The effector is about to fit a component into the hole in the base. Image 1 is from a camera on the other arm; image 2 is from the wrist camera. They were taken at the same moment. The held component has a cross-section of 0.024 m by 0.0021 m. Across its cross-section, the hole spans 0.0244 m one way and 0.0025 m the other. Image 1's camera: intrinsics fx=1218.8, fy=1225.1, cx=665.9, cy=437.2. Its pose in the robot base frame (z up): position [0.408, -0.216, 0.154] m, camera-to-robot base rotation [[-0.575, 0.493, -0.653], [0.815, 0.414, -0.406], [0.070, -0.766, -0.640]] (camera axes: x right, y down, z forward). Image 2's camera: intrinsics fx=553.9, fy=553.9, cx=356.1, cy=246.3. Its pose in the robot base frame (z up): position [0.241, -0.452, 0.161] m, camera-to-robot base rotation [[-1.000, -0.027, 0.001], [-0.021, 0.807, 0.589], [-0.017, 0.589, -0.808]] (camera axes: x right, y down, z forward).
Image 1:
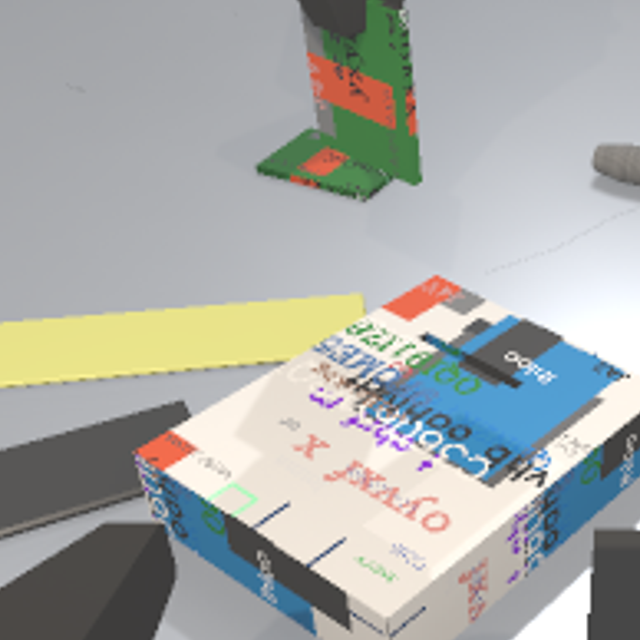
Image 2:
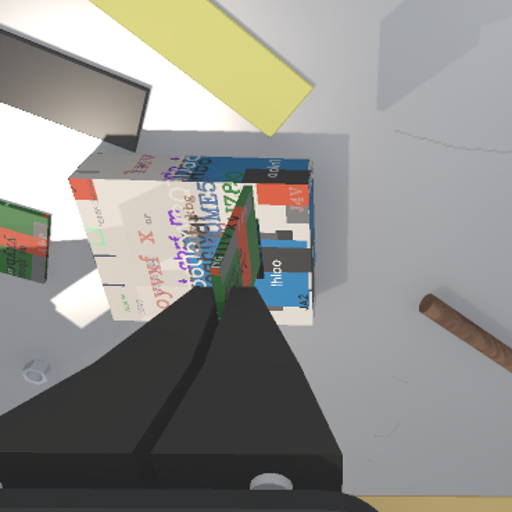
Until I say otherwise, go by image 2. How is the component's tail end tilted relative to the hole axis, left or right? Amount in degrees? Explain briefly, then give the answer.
Leading end at [252, 226]
30 mm back along its center line: [224, 306]
If it were straight, that would be at [228, 306]
The difference has a component of 4.4 px left
At about 4.86 px/mm, that's 4.4 / 4.86 = 0.9 mm
Its tail end leans asin(0.9 / 30) = 2° that way, so its leading end points right
So: Left, 2°
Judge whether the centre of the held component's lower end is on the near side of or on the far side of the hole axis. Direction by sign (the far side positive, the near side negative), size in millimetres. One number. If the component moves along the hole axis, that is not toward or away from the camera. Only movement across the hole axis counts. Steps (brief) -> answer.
Image 2: leading end at [252, 226], hole at [257, 249]
Image 1: leading end at [370, 163], hole at [469, 360]
Let g be the gap along the axis, d the offset away from image 2's camera, and s the offset to the right in image 2
s ≈ -3.2 mm
In image 2 it looks -5.4 mm out along the axis: 0.61 g + 0.79 d + 0.01 s = -5.4
In image 1 it looks 36.6 mm out along the axis: 0.8 g - 0.52 d + 0.29 s = 36.6
Solving: g = 28.3 mm, d = -28.6 mm
So: -28.6
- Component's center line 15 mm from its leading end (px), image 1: [361, 86]
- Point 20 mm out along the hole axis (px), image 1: [466, 268]
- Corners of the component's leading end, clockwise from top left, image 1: [320, 144], [329, 140], [422, 182], [414, 187]
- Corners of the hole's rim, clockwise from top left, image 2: [250, 218], [258, 218], [264, 278], [257, 278]
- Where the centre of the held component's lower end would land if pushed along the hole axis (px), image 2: [268, 172]
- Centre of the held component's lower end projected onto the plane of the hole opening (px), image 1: [382, 291]
